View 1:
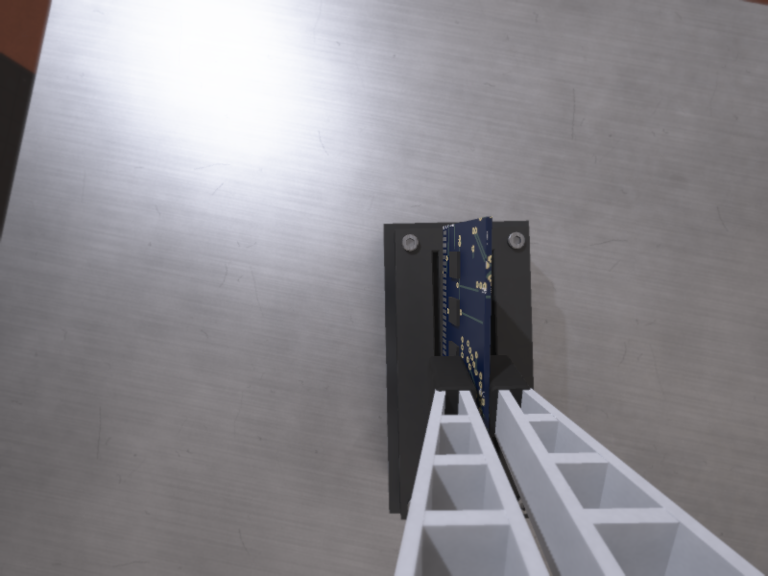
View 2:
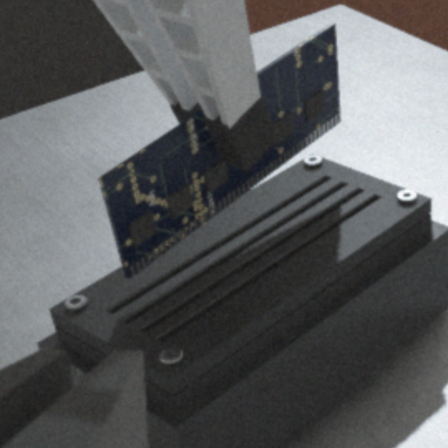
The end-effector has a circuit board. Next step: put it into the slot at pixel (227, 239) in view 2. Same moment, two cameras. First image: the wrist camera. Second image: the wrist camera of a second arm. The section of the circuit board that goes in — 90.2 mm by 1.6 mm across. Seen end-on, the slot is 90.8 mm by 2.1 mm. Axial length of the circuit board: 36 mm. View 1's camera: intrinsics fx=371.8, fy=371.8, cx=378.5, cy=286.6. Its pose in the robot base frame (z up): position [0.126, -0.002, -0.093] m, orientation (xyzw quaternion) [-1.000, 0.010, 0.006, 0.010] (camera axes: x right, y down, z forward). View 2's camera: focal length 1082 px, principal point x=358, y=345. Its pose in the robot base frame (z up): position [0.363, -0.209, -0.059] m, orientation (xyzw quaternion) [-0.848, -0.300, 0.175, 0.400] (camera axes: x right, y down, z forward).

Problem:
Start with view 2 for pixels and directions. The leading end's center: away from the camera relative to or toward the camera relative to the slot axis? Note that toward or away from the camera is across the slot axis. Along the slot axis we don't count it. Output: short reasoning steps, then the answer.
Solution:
View 2: leading end at x=240, y=194, slot at x=227, y=239
View 1: leading end at x=444, y=358, slot at x=438, y=371
Let g be the gap along the axis, d the offset away from view 2's camera, and s the offset to the right in view 2
s ≈ 5.7 mm
In view 2 it looks 12.4 mm out along the axis: 0.85 g + 0.53 d - 0.01 s = 12.4
In view 1 it looks -2.3 mm out along the axis: 0.25 g - 0.93 d - 0.27 s = -2.3
Solving: g = 12.1 mm, d = 4.1 mm
So: away
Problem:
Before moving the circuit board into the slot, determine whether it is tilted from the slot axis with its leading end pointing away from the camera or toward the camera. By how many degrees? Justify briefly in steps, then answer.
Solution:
If it were straight, the circuit board would be seen about 60° from end-on
It's seen about 50° from end-on
Its tail end leans 60 - 50 = 10° toward the camera, so its leading end points away from the camera
So: 10° away
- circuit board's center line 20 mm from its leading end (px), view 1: x=465, y=378
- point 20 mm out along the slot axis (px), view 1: x=447, y=384
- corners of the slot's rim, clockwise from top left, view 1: x=433, y=256, x=438, y=256, x=443, y=489, x=438, y=489
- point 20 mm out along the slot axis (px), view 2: x=218, y=180
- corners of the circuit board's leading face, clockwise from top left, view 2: x=131, y=273, x=333, y=123, x=336, y=125, x=134, y=275
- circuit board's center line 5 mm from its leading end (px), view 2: x=238, y=181
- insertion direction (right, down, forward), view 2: [0.06, 0.78, 0.62]
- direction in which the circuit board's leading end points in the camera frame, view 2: [0.03, 0.67, 0.75]
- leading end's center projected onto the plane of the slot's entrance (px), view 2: x=245, y=229
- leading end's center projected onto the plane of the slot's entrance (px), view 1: x=439, y=353
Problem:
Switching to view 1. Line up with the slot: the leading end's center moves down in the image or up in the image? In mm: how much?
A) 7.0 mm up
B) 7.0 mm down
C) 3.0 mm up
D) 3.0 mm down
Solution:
B
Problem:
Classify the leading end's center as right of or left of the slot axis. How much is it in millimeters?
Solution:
0.4 mm right
